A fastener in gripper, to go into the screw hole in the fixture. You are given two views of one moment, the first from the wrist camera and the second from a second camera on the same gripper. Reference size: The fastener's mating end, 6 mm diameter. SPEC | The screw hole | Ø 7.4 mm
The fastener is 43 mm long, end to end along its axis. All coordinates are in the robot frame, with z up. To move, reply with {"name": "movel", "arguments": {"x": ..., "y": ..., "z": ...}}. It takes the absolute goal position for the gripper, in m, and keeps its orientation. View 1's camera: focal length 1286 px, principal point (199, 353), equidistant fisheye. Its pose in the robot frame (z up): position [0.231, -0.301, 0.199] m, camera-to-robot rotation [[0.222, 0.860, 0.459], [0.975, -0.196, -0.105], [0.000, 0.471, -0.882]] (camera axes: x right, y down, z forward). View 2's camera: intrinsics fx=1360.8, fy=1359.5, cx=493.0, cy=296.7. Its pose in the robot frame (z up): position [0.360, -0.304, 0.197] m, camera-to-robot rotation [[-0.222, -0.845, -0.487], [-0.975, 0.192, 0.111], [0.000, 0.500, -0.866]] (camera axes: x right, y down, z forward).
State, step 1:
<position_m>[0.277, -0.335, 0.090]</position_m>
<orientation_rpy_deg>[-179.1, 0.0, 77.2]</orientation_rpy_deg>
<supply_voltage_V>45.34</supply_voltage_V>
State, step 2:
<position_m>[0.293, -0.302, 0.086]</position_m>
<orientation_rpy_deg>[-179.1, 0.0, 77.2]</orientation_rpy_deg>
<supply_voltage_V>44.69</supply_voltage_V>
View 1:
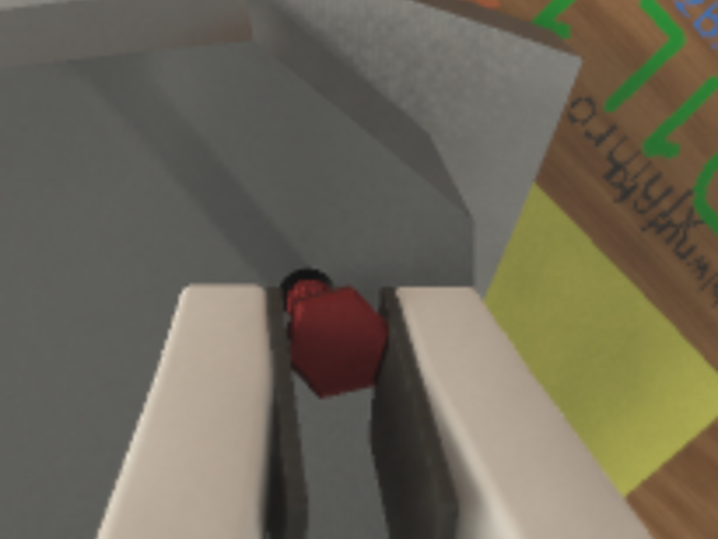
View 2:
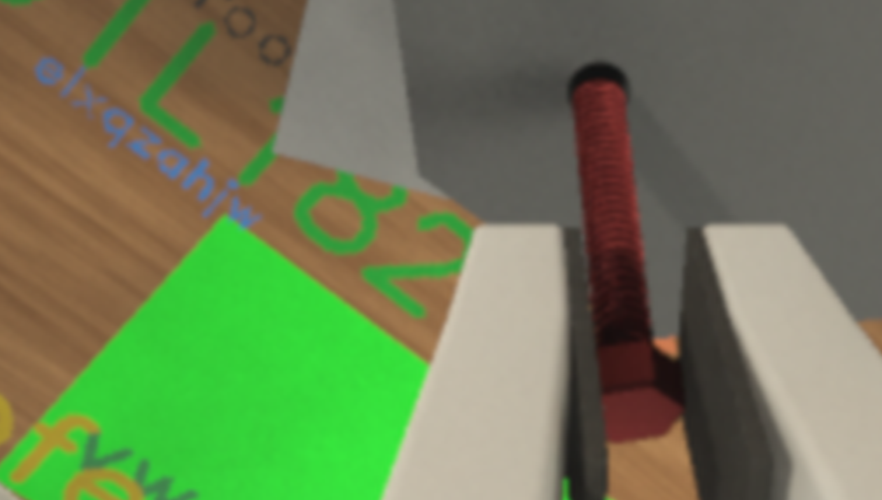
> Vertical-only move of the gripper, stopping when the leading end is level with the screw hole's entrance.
{"name": "movel", "arguments": {"x": 0.293, "y": -0.302, "z": 0.084}}

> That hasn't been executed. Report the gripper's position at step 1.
[0.277, -0.335, 0.090]
